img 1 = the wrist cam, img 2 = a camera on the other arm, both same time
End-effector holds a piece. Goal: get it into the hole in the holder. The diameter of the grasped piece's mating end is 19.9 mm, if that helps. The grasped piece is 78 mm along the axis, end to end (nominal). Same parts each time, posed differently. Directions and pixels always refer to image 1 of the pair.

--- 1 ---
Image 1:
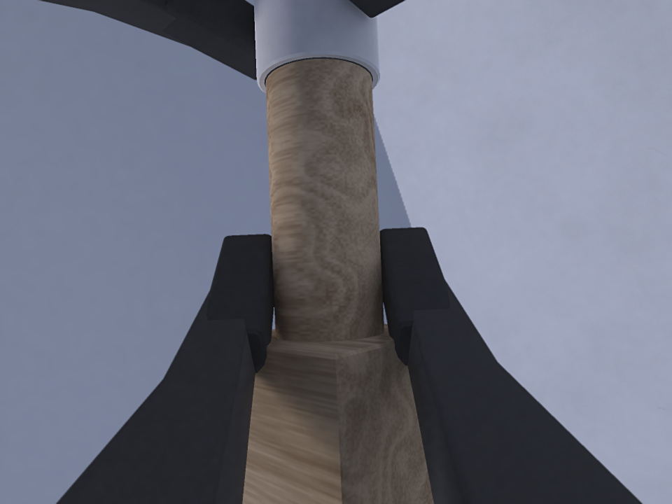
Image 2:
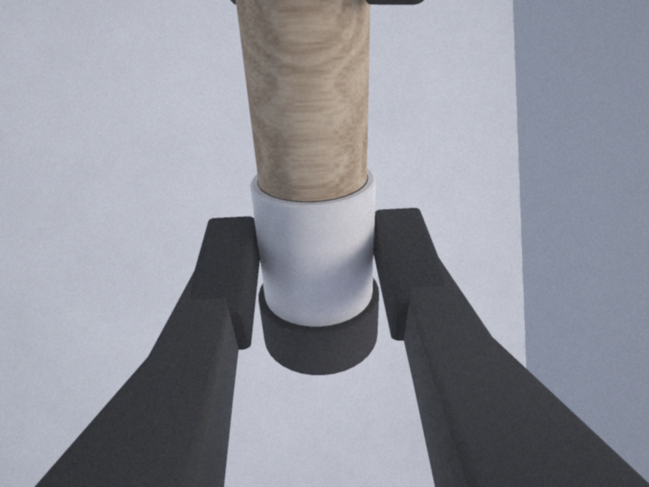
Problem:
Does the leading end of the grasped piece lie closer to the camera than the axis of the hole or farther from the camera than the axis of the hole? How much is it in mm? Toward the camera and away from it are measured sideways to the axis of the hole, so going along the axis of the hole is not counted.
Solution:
0.0 mm
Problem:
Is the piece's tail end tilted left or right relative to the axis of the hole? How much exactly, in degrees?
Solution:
0 degrees
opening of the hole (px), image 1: (319, 83)
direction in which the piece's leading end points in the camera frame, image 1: [-0.05, -1.00, 0.05]
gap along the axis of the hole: 0.2 mm

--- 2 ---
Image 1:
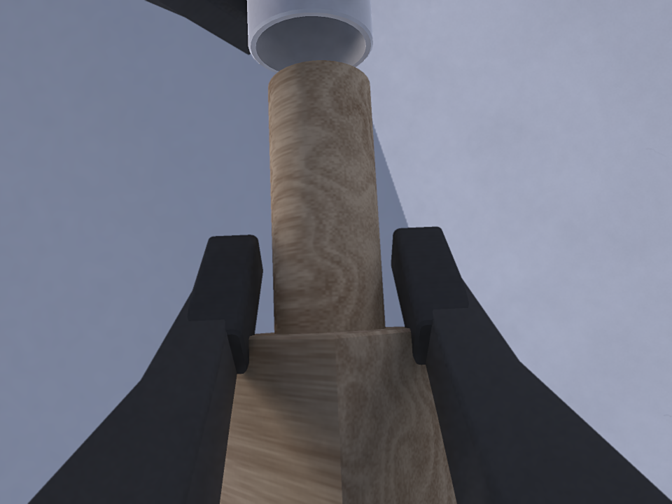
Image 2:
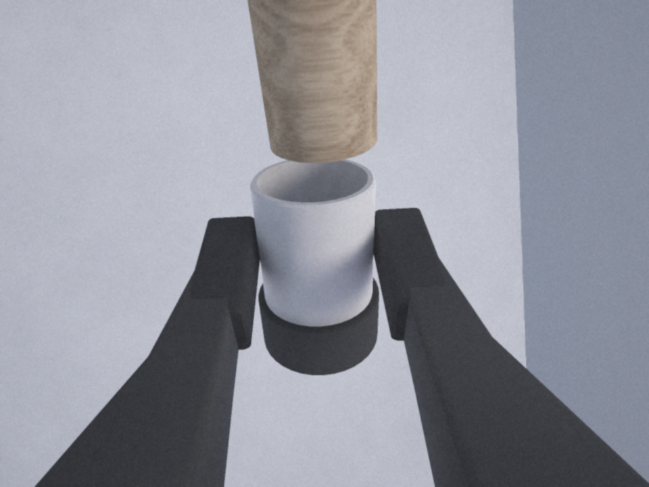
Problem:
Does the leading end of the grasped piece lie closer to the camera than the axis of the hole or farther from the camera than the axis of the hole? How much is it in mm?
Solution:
farther, 4.6 mm
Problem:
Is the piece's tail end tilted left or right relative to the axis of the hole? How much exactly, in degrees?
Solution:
0 degrees
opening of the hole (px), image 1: (311, 50)
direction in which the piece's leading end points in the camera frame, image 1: [-0.05, -0.99, 0.15]
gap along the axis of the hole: 5.5 mm

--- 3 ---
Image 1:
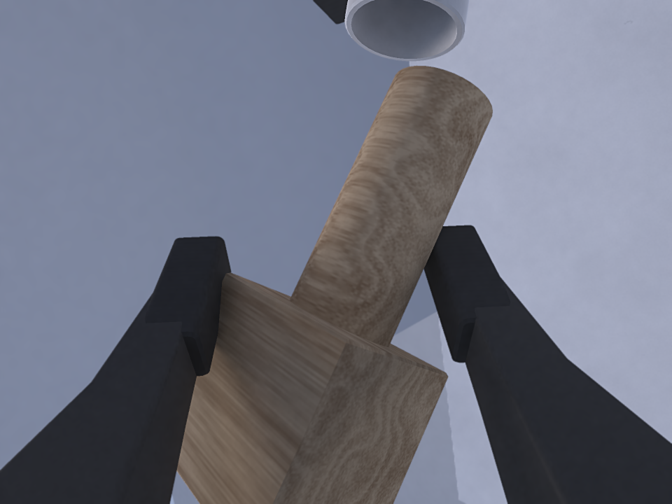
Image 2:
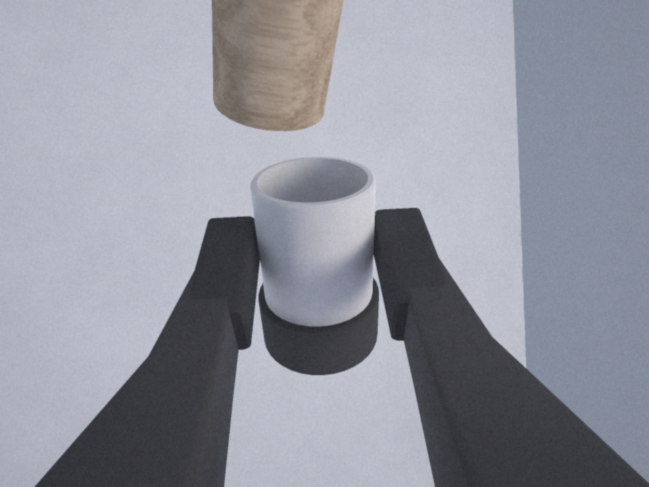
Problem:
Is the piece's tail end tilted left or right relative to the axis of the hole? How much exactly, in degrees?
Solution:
left, 15 degrees
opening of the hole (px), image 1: (403, 31)
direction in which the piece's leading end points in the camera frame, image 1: [0.42, -0.90, 0.08]
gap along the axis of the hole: 12.2 mm

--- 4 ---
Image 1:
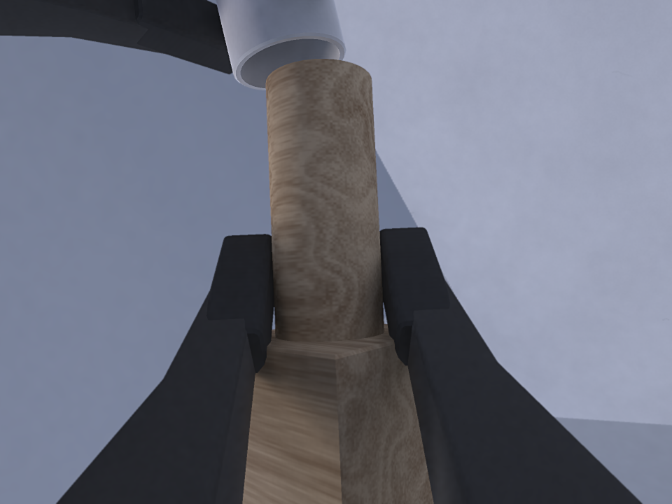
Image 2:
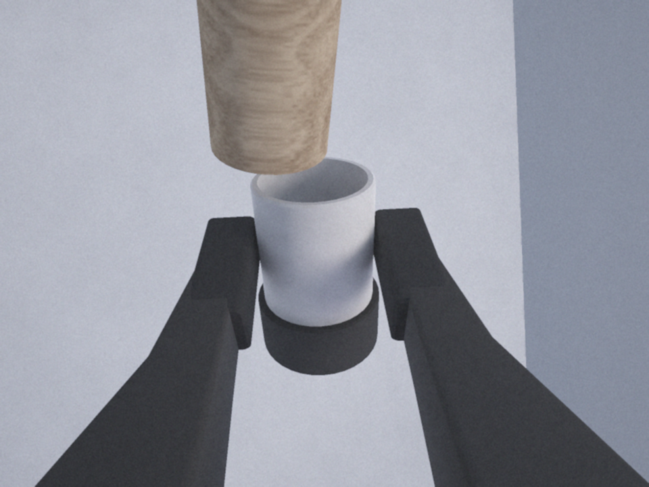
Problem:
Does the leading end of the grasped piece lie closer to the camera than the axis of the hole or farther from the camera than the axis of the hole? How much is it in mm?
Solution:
closer, 5.5 mm
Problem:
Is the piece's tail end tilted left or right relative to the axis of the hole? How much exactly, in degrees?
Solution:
left, 11 degrees
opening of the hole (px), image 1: (290, 66)
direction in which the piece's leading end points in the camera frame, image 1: [-0.05, -1.00, 0.05]
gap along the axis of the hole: 7.1 mm
